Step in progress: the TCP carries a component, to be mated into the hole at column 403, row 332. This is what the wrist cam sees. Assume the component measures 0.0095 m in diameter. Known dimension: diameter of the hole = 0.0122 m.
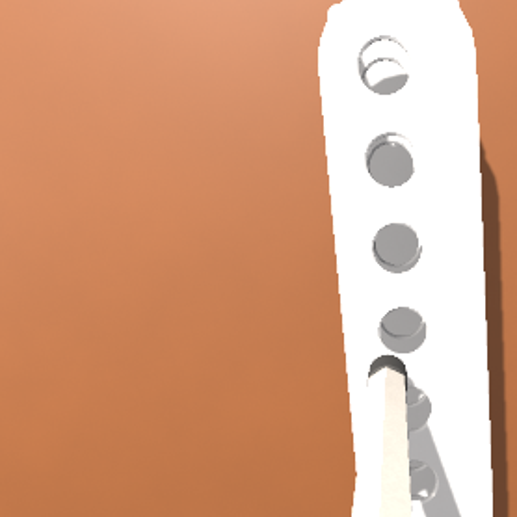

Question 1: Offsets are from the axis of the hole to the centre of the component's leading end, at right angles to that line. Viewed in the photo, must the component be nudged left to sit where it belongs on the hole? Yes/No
No

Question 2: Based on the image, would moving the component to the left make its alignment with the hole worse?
Yes

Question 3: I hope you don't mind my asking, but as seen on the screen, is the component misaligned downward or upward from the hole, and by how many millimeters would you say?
Downward, 8.6 mm

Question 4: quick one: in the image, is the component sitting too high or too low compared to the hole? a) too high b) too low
b

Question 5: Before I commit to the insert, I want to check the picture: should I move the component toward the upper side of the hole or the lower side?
Move it toward the upper side in the picture.

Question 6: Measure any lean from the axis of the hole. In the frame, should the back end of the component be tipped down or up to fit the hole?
up

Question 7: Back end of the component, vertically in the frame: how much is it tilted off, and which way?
2.3°, down

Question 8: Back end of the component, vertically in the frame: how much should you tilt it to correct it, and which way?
2.3°, up
